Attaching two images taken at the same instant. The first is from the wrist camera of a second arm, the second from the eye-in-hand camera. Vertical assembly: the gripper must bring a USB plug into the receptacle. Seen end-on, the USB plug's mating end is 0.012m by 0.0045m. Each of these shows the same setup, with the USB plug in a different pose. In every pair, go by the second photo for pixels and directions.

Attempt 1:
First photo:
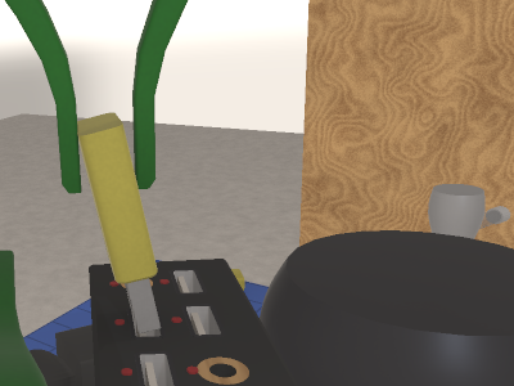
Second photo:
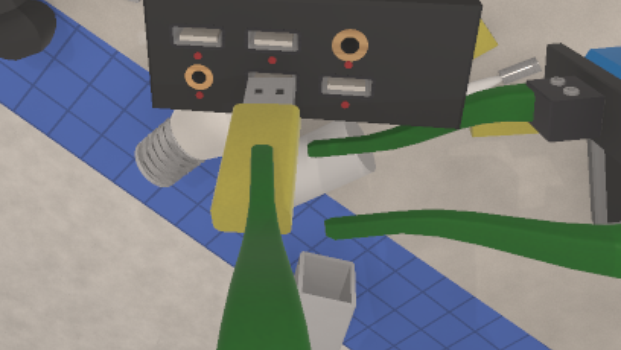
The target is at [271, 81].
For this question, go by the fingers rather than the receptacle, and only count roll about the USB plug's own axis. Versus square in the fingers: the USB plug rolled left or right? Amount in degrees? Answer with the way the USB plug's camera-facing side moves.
left, 4 degrees
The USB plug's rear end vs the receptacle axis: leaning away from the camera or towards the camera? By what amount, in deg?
away, 10 degrees

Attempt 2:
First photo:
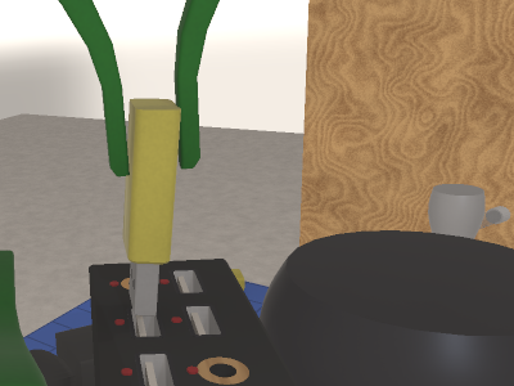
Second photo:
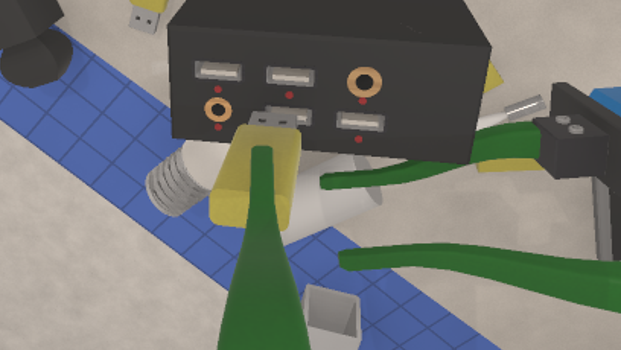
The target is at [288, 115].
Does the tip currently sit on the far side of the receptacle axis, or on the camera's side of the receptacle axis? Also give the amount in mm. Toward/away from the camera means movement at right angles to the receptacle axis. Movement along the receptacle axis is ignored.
far side, 1 mm
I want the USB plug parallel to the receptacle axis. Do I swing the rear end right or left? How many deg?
right, 2 degrees
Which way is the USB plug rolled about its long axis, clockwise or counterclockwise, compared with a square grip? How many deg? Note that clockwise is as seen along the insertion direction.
0 degrees
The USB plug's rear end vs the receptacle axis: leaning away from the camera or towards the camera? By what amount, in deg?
towards, 5 degrees

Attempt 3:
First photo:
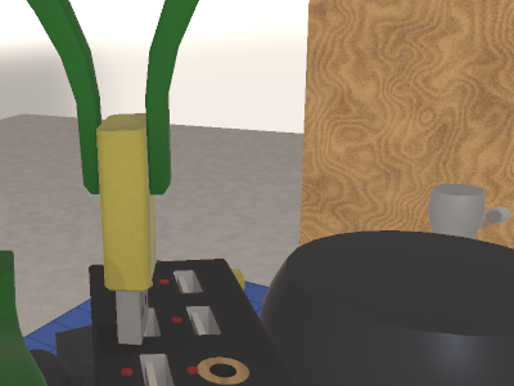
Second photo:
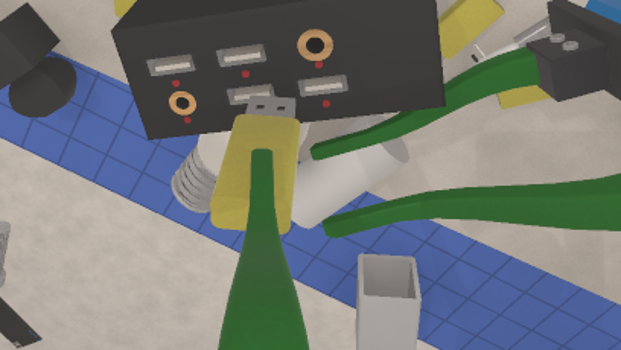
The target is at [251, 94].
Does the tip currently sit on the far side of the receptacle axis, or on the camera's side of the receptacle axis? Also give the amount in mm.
0 mm
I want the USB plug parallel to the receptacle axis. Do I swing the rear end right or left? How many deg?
0 degrees
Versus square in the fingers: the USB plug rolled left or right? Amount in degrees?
0 degrees
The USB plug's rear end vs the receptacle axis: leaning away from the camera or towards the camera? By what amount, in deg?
0 degrees

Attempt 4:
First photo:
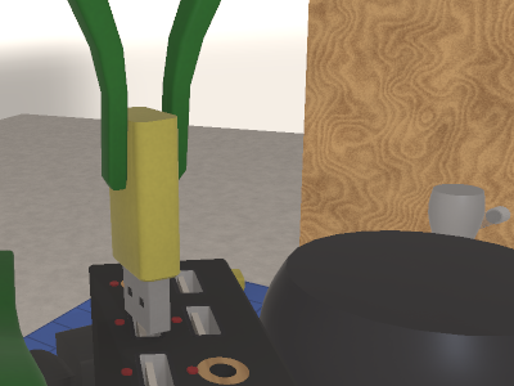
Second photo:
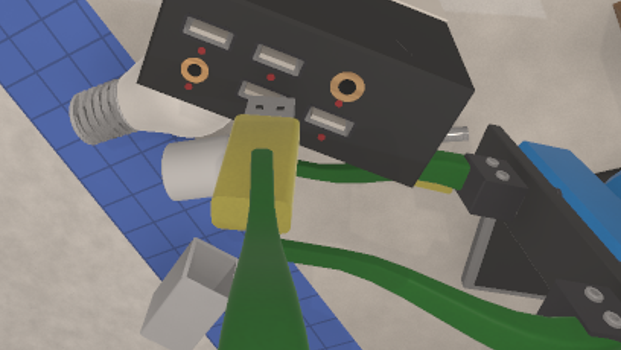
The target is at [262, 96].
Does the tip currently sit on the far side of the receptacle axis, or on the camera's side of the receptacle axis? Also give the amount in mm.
0 mm
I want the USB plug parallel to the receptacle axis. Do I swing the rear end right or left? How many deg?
0 degrees
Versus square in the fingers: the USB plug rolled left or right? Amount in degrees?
0 degrees
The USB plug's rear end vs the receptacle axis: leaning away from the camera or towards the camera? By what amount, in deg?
0 degrees

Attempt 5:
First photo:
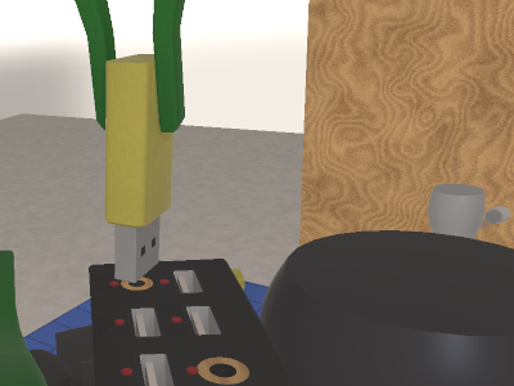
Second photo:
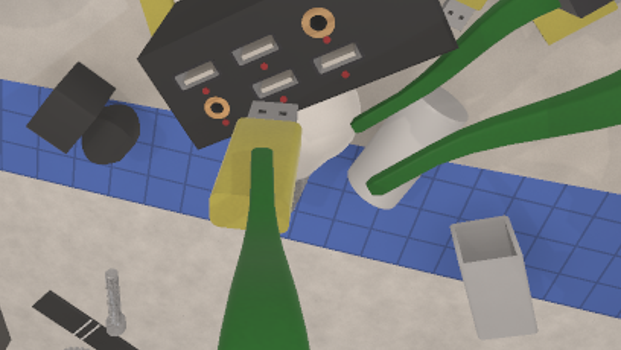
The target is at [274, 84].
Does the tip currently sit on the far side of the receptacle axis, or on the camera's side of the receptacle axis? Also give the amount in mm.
far side, 1 mm
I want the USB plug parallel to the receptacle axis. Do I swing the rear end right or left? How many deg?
right, 2 degrees
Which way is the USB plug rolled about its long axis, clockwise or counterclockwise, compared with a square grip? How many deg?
0 degrees
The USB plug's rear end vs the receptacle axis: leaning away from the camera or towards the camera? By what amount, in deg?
towards, 3 degrees

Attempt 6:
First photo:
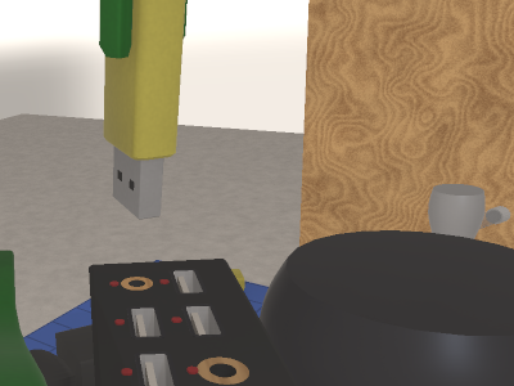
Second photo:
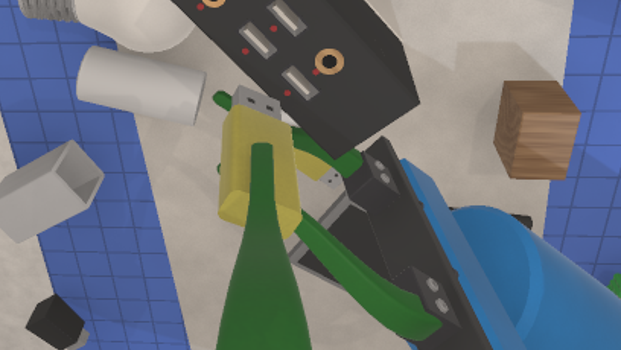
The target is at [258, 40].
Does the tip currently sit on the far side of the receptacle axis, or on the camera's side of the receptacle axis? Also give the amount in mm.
far side, 4 mm
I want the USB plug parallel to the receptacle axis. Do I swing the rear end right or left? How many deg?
left, 6 degrees
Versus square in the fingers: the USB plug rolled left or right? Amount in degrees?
right, 27 degrees
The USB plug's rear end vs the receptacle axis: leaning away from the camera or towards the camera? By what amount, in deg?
0 degrees
